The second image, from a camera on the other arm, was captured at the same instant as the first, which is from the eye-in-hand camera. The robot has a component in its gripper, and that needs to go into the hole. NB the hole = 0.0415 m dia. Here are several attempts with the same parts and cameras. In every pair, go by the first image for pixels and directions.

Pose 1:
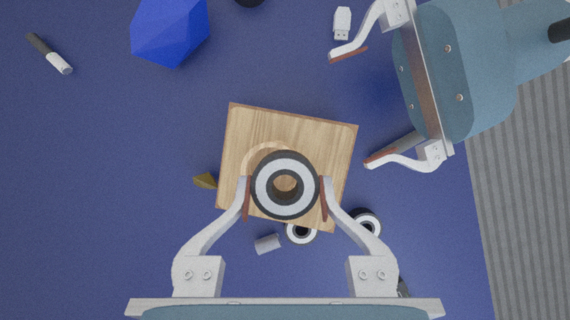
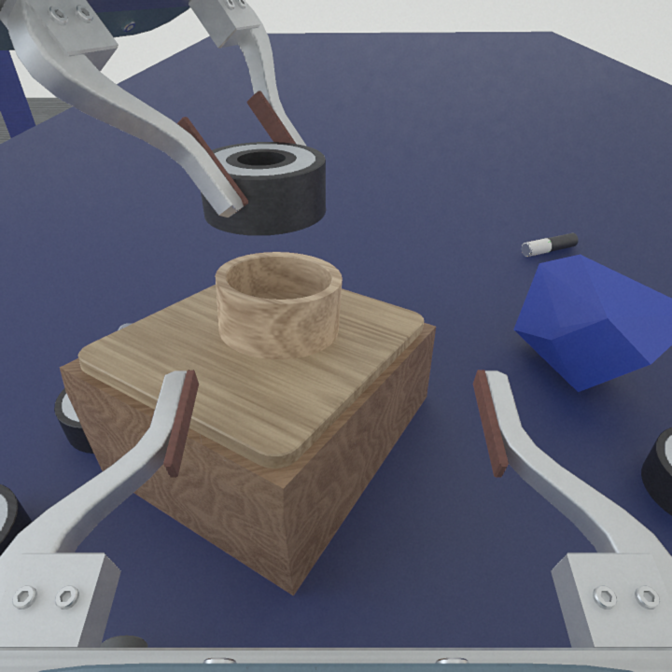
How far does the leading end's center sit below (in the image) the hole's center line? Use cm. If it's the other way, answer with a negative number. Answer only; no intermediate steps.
-0.18
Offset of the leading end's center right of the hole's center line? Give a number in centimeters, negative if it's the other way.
1.44
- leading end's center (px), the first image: (284, 180)
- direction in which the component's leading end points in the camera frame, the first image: [0.00, -0.17, 0.99]

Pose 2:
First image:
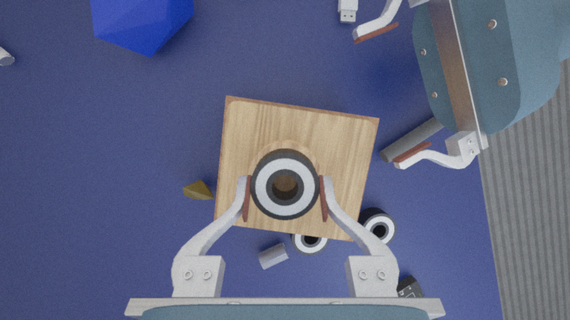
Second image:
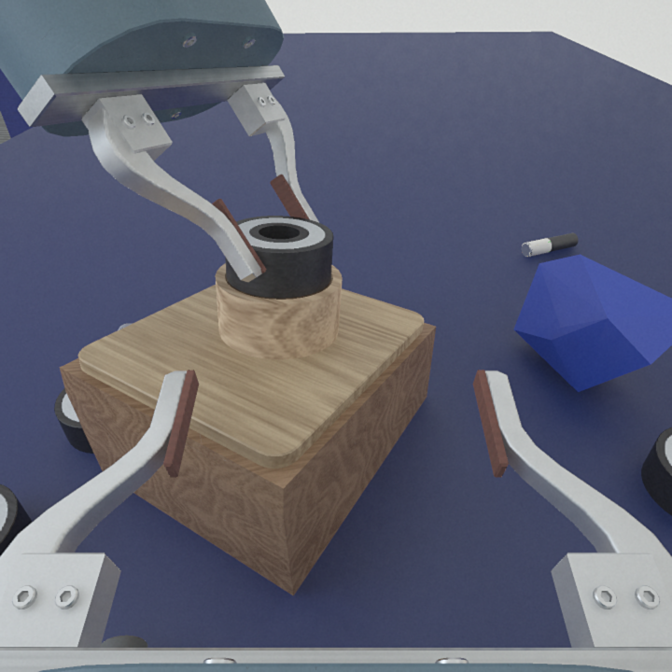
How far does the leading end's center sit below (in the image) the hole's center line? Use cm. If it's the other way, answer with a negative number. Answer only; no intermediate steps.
0.01
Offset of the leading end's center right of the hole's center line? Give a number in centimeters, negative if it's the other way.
0.00
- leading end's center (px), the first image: (284, 180)
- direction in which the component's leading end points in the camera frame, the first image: [0.00, -0.17, 0.99]
